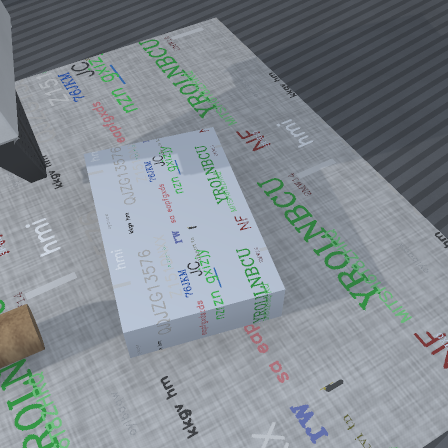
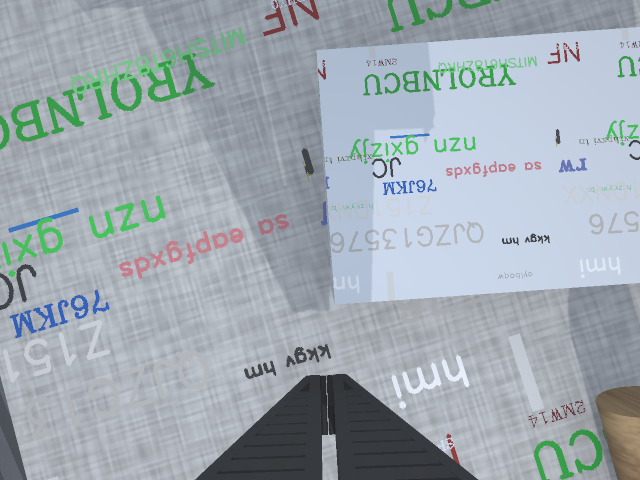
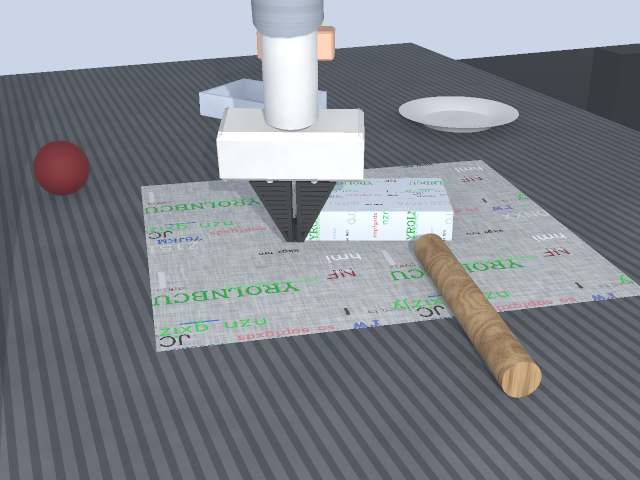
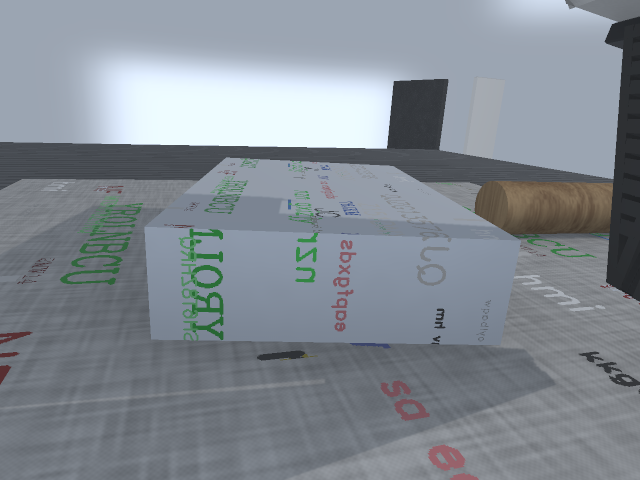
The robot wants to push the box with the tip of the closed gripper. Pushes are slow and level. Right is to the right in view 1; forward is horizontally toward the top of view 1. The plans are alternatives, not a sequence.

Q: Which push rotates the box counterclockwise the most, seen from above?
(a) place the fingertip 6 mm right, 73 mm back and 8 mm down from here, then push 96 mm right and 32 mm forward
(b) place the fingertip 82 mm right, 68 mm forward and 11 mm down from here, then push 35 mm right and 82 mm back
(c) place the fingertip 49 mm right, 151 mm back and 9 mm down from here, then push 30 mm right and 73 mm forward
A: (c)
